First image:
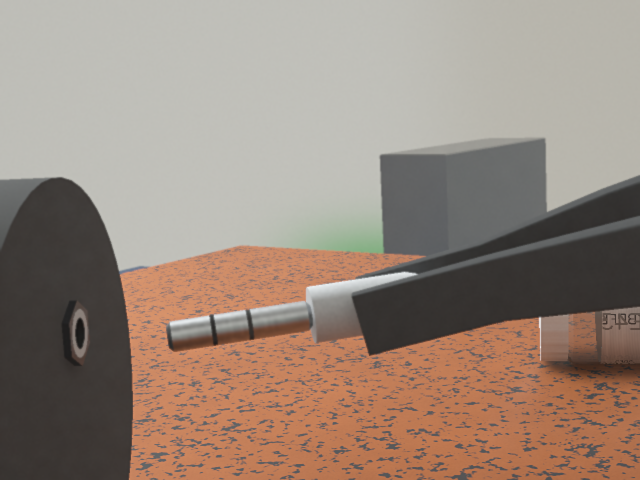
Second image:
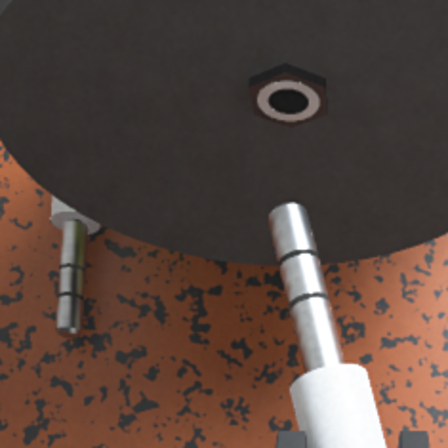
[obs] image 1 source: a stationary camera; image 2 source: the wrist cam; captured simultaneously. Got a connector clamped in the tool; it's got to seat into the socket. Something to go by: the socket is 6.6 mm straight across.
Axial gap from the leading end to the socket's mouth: 18.3 mm

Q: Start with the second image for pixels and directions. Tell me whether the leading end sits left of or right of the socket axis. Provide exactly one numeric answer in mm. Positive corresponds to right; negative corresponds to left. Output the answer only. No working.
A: -0.1
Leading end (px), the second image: (286, 211)
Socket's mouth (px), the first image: (79, 333)
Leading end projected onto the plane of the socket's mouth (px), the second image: (287, 107)

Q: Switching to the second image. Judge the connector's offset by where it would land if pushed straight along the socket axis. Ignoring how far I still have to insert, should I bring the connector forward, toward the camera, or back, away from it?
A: I should bring it forward.

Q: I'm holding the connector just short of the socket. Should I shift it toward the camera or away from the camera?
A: I should shift it toward the camera.
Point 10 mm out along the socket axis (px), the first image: (127, 331)
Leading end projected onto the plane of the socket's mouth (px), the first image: (80, 340)
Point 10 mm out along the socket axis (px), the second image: (287, 158)
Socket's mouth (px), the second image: (288, 101)

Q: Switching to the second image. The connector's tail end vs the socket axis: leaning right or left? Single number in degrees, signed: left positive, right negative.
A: -13
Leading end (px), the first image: (167, 337)
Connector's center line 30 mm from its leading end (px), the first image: (311, 315)
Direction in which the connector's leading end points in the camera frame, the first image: [-0.98, 0.14, -0.14]

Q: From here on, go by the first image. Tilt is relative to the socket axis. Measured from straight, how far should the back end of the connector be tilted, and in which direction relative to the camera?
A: 12°, toward the camera

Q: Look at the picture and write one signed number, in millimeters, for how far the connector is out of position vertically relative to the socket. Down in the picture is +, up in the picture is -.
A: +1.4 mm

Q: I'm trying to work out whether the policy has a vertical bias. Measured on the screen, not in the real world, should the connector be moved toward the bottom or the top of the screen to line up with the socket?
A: Top
